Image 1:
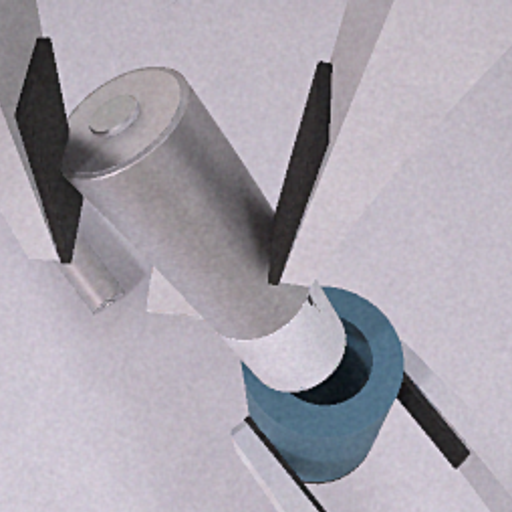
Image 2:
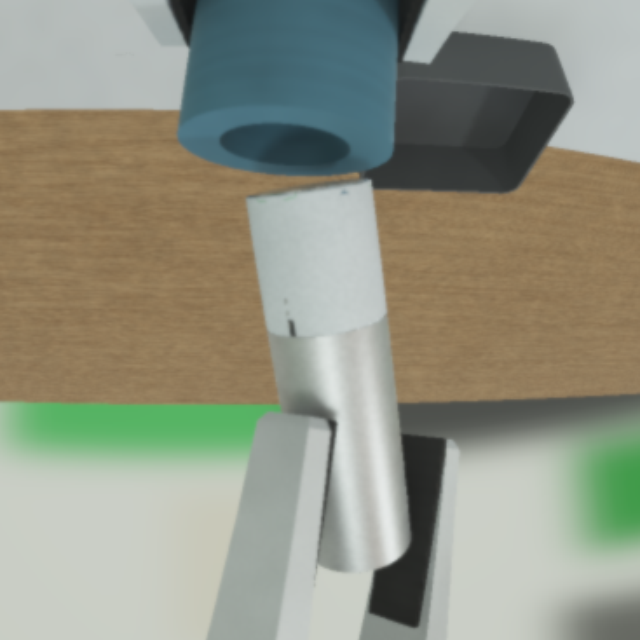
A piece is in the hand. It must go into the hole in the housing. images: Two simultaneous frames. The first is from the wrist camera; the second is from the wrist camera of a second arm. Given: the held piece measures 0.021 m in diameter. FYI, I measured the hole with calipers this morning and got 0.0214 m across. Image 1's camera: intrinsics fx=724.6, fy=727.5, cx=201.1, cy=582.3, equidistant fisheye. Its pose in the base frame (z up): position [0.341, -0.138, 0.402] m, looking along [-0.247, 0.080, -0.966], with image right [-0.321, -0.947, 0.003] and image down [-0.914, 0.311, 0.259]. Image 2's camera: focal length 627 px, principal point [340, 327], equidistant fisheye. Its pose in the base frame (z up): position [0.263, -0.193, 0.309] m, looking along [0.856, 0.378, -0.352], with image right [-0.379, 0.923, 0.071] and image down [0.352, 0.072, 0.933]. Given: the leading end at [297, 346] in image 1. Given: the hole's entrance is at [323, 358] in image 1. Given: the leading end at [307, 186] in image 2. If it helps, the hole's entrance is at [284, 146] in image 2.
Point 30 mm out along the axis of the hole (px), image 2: [270, 331]
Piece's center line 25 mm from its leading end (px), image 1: [250, 284]
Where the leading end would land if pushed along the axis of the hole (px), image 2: [310, 155]
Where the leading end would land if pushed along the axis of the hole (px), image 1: [296, 356]

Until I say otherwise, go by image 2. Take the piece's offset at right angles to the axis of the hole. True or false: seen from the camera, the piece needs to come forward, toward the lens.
True
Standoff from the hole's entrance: 6 mm

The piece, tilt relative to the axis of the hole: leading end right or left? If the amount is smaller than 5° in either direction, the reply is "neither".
Left
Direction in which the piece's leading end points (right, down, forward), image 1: [0.44, 0.18, 0.88]
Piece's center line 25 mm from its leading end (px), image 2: [328, 329]

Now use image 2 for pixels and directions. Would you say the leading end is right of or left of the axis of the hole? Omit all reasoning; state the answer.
Right

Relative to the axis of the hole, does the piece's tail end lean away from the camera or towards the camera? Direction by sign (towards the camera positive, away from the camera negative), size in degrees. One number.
-17

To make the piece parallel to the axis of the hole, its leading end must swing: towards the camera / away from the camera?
Away
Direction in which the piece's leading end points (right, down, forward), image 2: [-0.13, -0.95, -0.27]
